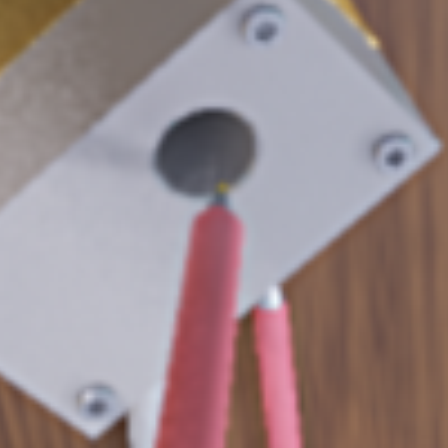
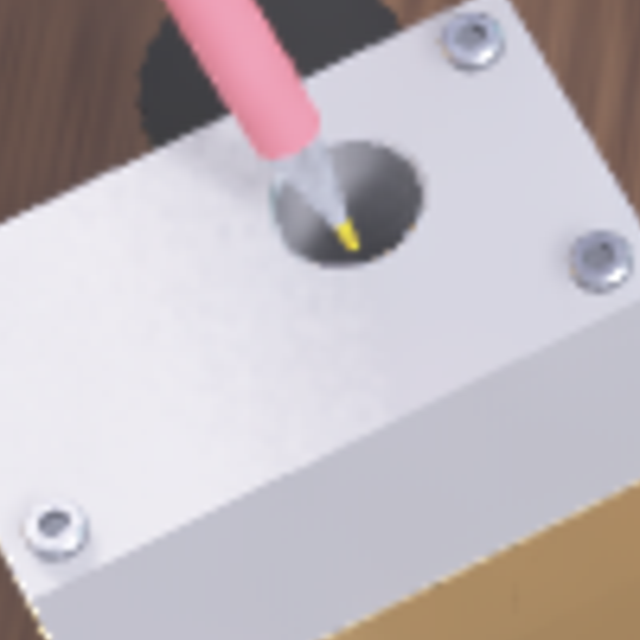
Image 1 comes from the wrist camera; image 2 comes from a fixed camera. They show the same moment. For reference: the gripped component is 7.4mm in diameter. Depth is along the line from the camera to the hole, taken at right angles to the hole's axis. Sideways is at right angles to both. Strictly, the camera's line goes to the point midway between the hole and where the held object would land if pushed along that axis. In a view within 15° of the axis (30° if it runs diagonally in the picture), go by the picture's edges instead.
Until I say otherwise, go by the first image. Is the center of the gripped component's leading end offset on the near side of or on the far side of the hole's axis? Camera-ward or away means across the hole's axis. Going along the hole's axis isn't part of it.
far side
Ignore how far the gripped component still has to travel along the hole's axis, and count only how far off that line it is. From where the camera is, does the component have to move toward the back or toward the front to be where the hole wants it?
front
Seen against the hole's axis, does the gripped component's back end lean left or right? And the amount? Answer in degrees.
11.6 deg left
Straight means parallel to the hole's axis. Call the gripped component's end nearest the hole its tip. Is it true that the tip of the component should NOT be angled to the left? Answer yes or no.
no
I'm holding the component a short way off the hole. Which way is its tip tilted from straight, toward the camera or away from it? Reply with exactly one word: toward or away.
away
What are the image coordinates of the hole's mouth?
(206, 155)
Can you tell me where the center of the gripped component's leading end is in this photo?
(223, 186)
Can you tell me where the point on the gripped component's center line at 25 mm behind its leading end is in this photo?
(213, 258)
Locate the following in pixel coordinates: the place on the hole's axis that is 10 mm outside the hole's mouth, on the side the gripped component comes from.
(223, 193)
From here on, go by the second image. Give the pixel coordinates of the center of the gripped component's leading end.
(354, 247)
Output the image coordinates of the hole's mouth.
(347, 200)
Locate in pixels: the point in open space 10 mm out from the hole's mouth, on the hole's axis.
(326, 146)
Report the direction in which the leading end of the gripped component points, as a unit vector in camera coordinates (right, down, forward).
[0.30, 0.67, 0.68]
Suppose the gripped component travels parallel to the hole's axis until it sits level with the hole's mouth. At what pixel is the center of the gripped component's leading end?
(354, 248)
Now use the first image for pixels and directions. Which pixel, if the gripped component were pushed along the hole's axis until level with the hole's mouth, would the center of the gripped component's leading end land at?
(222, 185)
